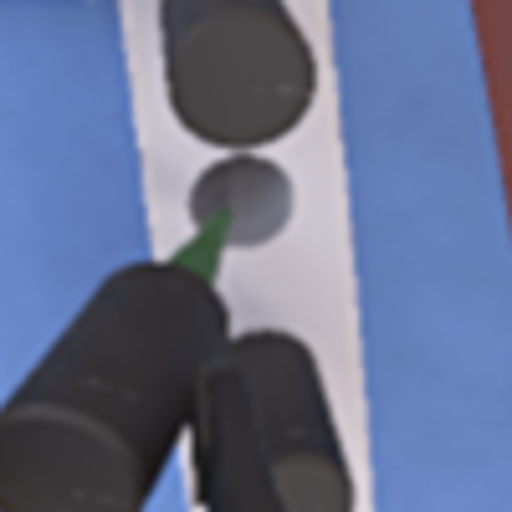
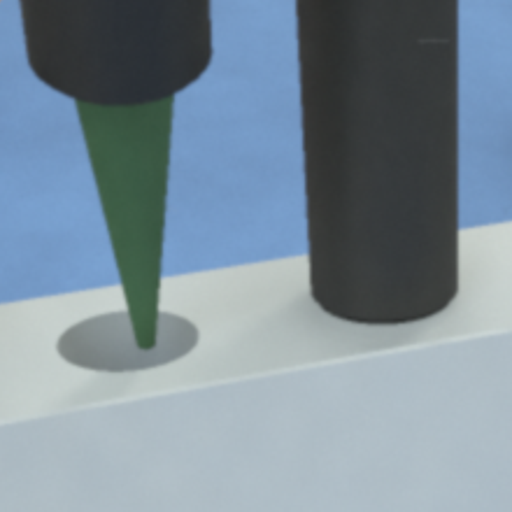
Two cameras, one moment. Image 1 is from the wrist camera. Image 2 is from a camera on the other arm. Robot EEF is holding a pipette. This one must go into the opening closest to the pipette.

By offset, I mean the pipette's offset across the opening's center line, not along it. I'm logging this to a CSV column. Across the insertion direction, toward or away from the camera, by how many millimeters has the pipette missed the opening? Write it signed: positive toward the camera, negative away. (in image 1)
-1
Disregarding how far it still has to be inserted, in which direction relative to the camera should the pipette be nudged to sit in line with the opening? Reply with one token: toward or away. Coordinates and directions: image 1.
toward
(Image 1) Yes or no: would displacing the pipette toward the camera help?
Yes
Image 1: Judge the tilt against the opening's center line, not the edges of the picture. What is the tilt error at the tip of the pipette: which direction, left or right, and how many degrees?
Right, 16°
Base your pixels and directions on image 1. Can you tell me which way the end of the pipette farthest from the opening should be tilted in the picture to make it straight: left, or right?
Right
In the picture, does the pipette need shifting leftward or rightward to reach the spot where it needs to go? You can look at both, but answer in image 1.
It needs shifting rightward.
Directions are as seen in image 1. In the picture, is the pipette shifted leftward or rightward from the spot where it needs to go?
It's shifted leftward.
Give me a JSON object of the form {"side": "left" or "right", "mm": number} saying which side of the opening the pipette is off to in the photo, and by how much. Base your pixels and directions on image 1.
{"side": "left", "mm": 3}
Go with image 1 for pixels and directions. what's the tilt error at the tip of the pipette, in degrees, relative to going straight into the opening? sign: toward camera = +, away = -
-4°
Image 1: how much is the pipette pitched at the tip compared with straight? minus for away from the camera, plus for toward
-4°
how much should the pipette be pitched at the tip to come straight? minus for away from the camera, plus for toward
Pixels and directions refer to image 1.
+4°
